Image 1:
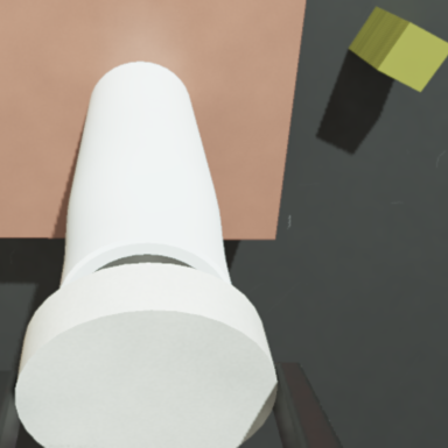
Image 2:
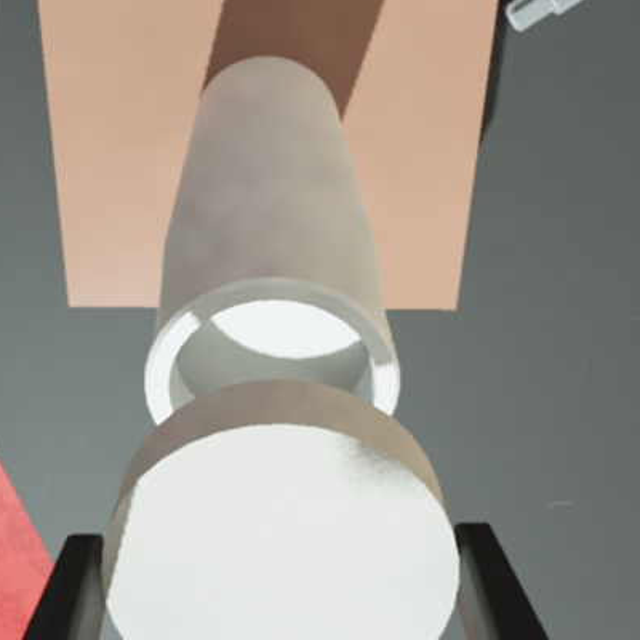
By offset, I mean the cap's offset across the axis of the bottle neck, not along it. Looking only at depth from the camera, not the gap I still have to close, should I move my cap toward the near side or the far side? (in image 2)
Toward the near side.
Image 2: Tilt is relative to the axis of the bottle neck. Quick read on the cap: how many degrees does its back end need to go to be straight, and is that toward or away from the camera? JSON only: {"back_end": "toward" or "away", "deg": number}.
{"back_end": "away", "deg": 7.0}
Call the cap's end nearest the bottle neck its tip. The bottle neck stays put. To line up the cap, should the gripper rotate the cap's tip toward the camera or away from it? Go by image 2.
Rotate the tip 7.0° toward the camera.
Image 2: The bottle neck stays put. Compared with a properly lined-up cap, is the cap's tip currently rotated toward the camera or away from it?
The tip is rotated 7.0° away from the camera.
